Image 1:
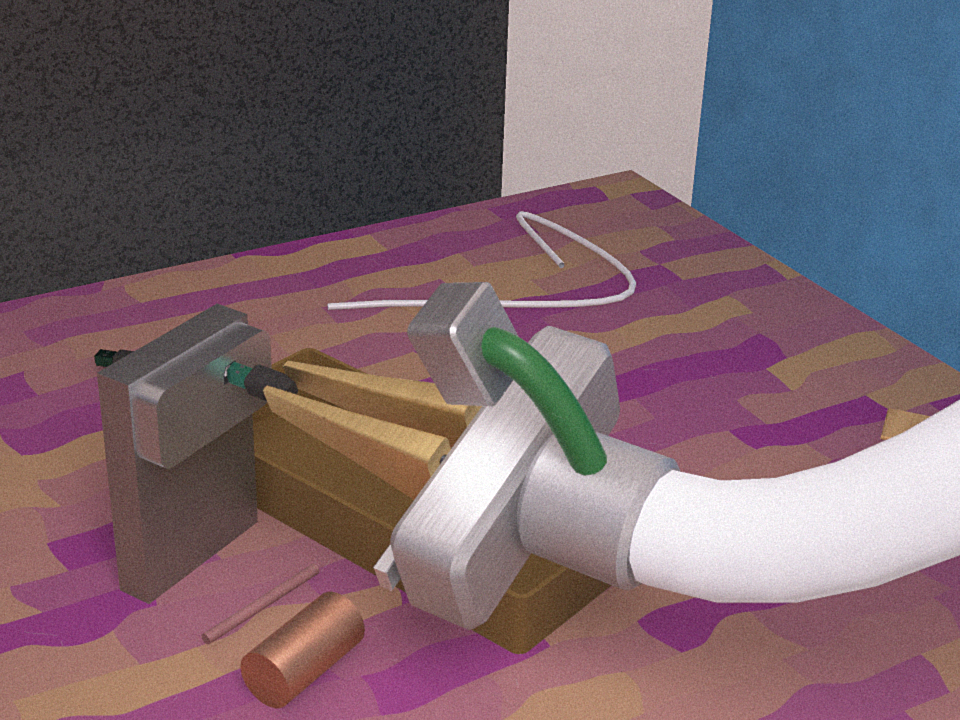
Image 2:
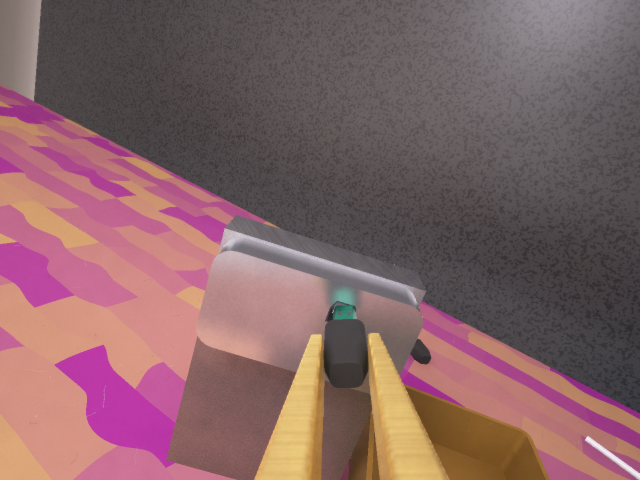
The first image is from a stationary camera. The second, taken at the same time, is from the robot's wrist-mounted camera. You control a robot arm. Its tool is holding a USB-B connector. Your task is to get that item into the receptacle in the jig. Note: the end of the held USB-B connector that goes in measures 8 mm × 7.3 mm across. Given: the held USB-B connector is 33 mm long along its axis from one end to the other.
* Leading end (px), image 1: x=232, y=371
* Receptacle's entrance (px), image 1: x=230, y=372
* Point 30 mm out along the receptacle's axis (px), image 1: x=284, y=392
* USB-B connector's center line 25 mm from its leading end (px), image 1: x=276, y=387
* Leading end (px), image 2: x=344, y=314
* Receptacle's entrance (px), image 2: x=342, y=314
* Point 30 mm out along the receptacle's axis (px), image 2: x=343, y=368
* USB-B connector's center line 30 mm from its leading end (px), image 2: x=346, y=369
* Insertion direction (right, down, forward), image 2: [0.04, -0.33, 0.94]
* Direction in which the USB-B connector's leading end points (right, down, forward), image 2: [0.04, -0.33, 0.94]
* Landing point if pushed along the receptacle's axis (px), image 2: x=344, y=314
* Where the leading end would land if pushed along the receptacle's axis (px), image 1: x=231, y=371
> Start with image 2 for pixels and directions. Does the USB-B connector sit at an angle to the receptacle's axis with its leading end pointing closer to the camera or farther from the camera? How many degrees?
0°
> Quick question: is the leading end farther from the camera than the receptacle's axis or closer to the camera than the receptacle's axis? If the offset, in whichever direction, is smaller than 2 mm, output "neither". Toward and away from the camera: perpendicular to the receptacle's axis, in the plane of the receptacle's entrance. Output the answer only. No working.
neither
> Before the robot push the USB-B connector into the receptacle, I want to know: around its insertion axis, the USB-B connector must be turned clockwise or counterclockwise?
Clockwise
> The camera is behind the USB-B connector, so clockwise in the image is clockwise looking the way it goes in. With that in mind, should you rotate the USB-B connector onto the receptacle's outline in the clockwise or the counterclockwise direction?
Rotate it in the clockwise direction.
